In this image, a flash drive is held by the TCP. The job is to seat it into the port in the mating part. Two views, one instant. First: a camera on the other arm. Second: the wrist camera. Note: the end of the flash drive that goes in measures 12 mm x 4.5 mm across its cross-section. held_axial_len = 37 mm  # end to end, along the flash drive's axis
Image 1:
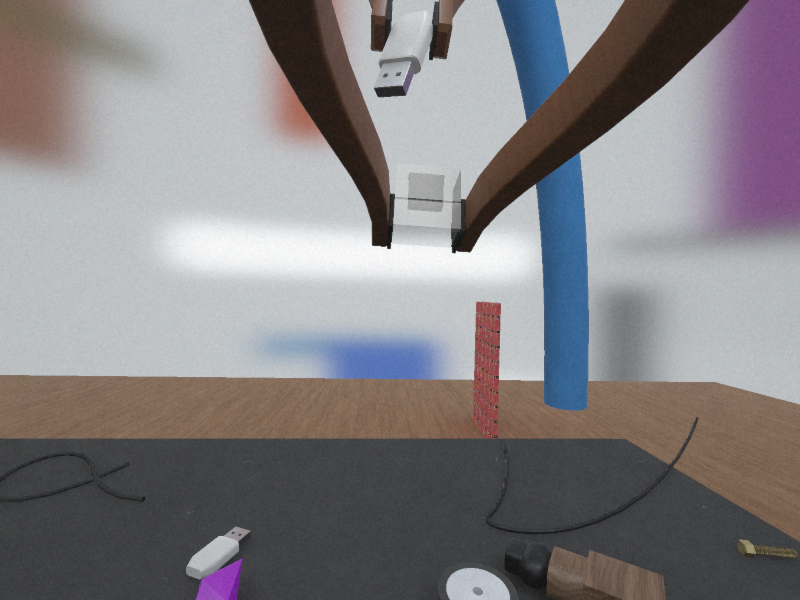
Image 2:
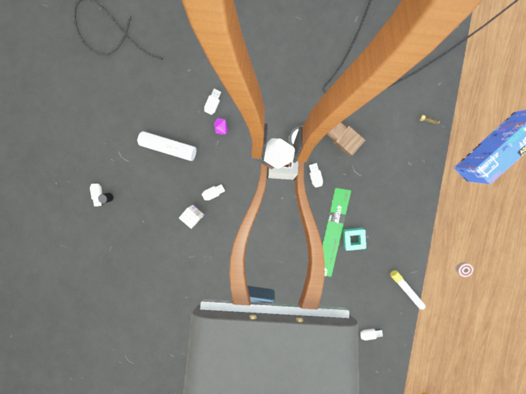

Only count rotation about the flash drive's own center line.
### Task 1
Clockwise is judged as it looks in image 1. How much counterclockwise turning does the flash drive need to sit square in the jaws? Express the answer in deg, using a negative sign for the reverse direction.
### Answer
-24
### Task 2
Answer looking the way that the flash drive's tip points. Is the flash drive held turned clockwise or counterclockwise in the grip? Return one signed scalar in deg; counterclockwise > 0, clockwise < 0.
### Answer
-24
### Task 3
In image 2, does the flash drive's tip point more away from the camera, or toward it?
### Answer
away
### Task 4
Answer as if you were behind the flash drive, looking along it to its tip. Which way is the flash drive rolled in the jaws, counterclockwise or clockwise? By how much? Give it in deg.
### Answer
24 deg clockwise
